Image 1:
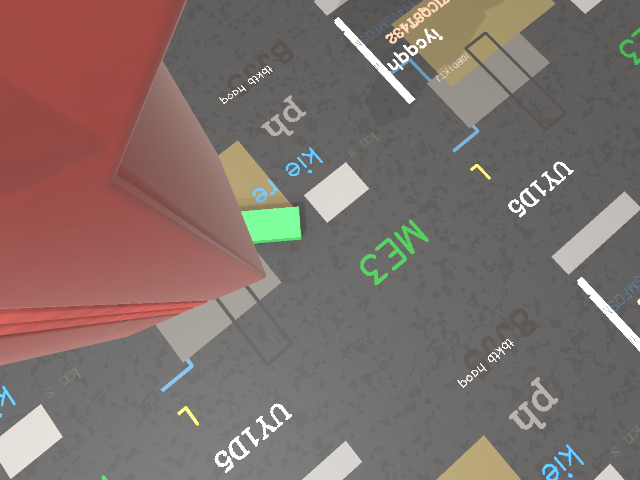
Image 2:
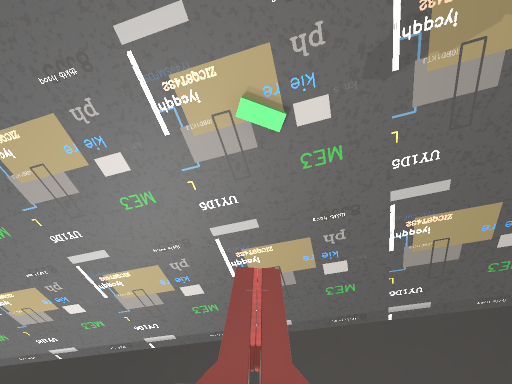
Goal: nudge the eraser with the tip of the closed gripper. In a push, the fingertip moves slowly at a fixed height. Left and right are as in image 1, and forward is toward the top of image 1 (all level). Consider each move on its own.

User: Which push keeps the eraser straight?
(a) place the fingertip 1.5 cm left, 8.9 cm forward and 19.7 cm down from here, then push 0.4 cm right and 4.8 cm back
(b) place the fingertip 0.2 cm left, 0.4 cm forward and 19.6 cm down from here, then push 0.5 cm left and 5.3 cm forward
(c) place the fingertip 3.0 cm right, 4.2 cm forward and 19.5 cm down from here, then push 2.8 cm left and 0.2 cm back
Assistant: (c)

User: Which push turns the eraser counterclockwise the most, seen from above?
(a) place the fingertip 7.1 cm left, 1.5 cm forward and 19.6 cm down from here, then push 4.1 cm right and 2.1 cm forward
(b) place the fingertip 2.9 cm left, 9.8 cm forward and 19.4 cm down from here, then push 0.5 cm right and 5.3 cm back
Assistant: (b)

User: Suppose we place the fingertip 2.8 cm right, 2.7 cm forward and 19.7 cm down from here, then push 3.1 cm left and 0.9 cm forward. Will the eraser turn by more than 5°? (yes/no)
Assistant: no

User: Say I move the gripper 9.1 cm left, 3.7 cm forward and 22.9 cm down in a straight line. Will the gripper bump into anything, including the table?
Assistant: Yes

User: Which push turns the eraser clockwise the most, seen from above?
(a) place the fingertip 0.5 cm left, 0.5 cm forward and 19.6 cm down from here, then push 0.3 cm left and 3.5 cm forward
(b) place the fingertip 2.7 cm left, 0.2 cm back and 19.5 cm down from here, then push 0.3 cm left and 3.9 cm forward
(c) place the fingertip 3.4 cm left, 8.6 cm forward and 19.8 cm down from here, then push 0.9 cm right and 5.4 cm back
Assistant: (b)

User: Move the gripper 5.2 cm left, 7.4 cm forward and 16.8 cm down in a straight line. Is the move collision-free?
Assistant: Yes
